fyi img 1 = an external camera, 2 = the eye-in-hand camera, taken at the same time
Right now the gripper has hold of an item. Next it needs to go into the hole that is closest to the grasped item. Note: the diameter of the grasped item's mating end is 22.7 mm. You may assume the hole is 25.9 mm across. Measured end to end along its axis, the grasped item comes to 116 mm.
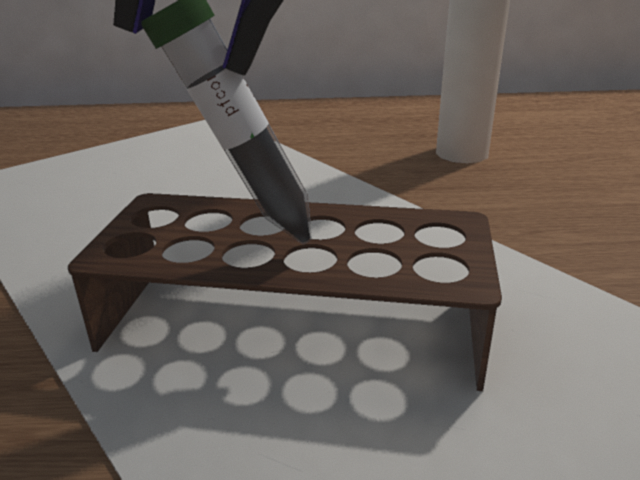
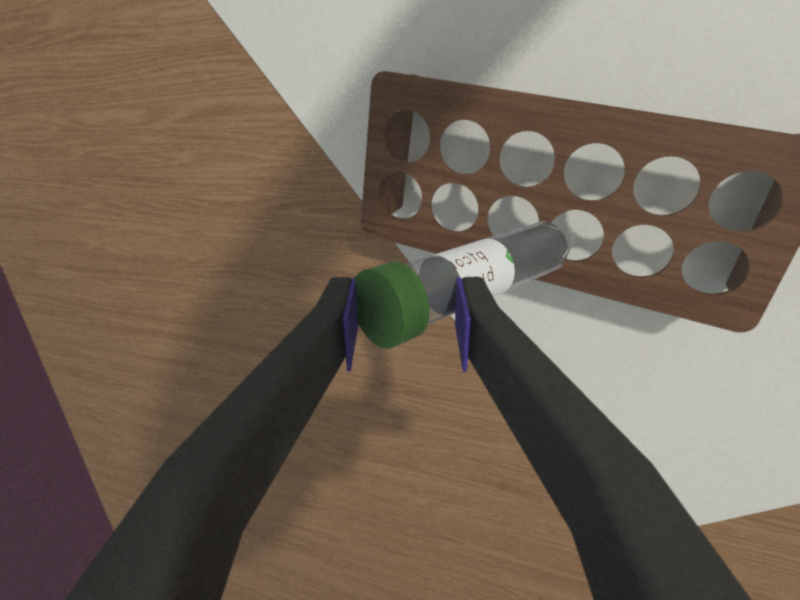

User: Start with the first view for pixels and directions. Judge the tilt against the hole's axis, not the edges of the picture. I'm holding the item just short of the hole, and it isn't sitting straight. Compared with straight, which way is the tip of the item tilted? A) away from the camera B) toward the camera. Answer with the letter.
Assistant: B
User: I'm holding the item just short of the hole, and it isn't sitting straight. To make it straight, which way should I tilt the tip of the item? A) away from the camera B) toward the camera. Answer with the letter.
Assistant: A
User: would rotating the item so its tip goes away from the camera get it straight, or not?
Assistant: yes
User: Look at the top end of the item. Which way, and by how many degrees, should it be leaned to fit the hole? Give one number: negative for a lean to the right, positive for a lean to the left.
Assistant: -25.7°
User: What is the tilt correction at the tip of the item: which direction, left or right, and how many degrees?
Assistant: Left, 25.7°
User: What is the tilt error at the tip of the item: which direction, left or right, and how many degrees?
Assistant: Right, 25.7°
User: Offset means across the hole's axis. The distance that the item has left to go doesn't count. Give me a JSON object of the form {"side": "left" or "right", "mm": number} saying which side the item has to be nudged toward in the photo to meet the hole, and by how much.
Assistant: {"side": "right", "mm": 2}
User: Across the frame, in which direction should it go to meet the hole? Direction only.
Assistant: right
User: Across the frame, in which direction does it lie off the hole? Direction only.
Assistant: left
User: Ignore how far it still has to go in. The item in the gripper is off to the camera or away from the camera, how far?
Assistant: Away from the camera, 2 mm.
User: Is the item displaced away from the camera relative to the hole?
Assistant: Yes
